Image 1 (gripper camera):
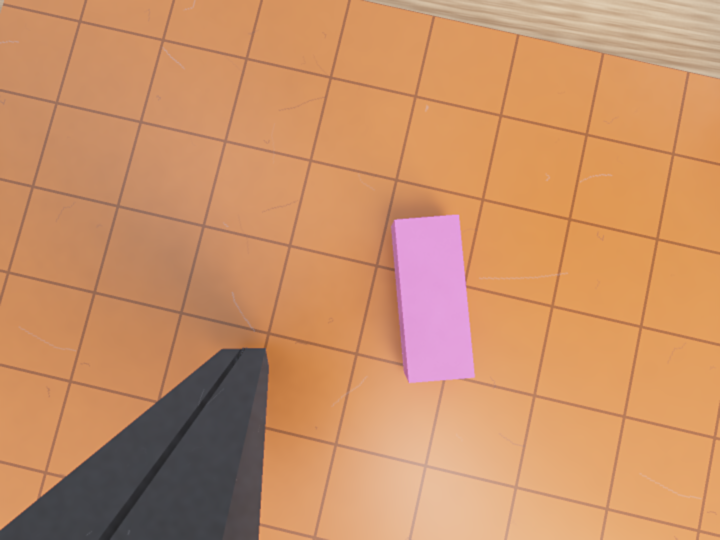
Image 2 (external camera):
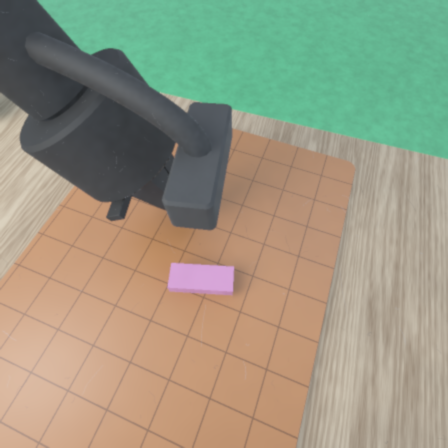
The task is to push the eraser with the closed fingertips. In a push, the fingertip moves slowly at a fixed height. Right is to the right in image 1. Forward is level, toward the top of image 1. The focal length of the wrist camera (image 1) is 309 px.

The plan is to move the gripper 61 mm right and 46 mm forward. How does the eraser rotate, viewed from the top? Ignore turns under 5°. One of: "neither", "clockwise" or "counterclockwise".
clockwise
